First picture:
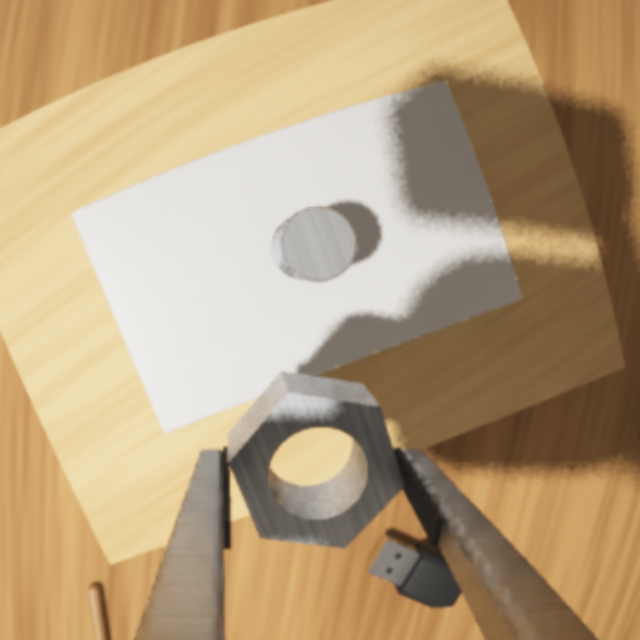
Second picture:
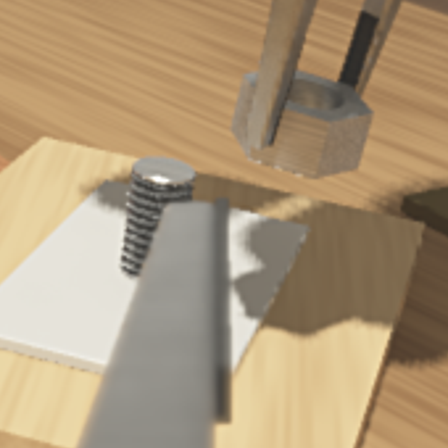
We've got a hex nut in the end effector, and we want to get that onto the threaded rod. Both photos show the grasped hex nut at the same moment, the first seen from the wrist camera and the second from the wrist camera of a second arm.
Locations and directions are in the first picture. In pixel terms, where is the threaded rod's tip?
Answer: (319, 243)

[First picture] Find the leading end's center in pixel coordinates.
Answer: (308, 444)

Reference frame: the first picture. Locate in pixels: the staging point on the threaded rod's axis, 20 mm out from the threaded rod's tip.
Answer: (337, 239)

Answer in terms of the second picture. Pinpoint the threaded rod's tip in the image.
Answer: (164, 167)

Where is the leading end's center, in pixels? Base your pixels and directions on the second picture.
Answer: (293, 150)

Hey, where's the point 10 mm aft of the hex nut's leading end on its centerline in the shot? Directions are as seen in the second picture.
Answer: (304, 108)

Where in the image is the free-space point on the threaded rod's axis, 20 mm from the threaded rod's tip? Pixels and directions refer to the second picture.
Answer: (174, 89)

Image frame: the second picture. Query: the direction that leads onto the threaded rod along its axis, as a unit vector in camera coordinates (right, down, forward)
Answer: [-0.14, 0.91, 0.39]

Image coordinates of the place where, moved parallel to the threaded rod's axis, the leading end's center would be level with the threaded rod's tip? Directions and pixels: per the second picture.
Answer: (280, 222)

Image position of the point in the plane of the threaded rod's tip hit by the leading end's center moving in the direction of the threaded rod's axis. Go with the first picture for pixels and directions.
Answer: (297, 421)

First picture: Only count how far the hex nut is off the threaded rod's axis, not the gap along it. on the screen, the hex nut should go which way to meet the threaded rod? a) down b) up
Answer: b

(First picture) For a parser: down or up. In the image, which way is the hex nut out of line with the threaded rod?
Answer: down

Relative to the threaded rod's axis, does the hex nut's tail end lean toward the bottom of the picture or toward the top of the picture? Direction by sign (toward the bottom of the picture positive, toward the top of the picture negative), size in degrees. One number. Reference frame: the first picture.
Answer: 5

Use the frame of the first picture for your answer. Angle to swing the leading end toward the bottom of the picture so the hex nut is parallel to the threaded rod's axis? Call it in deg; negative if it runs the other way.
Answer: 5
